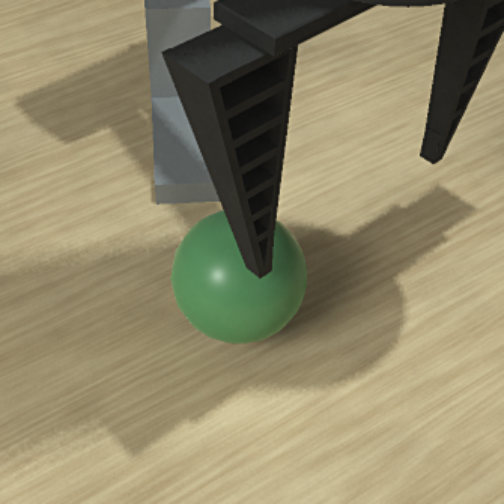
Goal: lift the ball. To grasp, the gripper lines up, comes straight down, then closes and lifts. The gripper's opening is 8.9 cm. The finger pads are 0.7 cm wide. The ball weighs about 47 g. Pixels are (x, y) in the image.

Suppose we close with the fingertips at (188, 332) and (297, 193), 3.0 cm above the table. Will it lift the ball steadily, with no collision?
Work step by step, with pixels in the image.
Way in: clear.
The fingers overlap it by 2.3 cm from their tips.
Width at the pads: 5.1 cm
Once gripped, the pads press on it about 10° from head-on.
Weight: about 47 g
Center of mass: (239, 276), 0.1 cm horizontally from the middle of where it's gripped
The pads can hold that.
Answer: Yes.
